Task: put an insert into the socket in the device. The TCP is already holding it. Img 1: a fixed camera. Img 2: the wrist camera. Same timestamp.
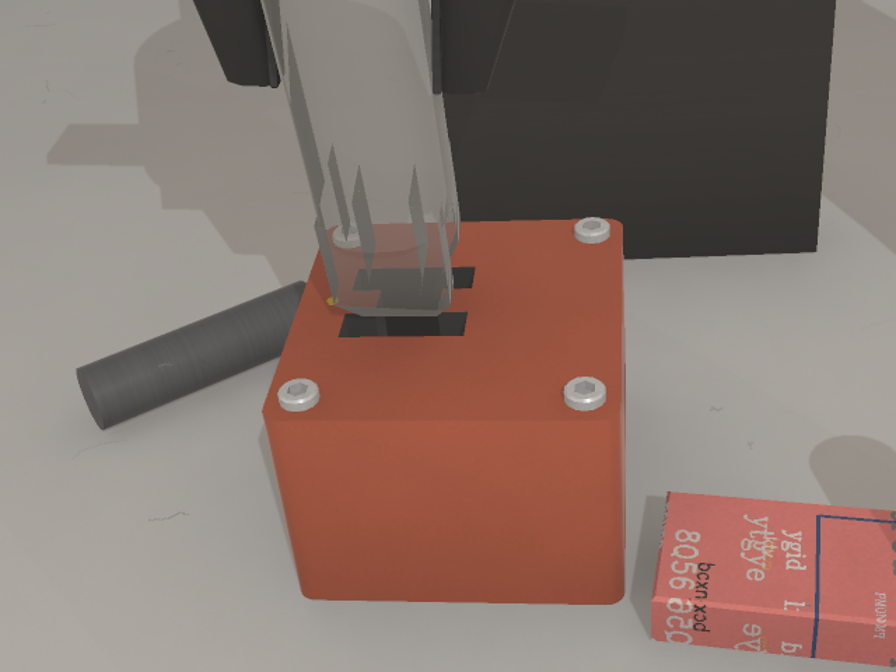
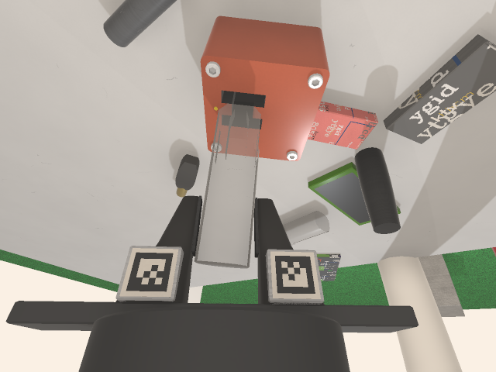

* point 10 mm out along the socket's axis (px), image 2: [240, 124]
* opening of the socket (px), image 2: [242, 111]
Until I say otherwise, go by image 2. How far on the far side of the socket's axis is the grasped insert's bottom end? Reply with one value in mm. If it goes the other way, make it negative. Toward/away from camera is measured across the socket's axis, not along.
0
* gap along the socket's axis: 2 mm
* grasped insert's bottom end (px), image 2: [240, 113]
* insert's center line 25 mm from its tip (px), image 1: [383, 182]
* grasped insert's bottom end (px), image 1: [404, 288]
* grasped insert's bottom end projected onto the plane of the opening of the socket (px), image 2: [241, 110]
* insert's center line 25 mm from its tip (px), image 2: [235, 157]
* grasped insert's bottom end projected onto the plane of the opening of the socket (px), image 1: [405, 299]
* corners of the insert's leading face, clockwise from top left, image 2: [227, 103], [254, 106], [252, 122], [228, 119]
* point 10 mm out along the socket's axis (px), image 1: [402, 251]
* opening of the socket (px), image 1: [408, 300]
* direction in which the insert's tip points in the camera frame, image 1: [0.11, 0.64, 0.76]
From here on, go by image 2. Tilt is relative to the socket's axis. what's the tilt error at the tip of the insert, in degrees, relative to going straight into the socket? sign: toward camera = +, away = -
+14°
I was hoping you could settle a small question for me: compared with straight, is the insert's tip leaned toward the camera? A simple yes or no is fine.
Yes
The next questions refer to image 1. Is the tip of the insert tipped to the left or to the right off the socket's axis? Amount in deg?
2 deg right
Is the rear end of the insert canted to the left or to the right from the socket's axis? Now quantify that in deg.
2 deg left
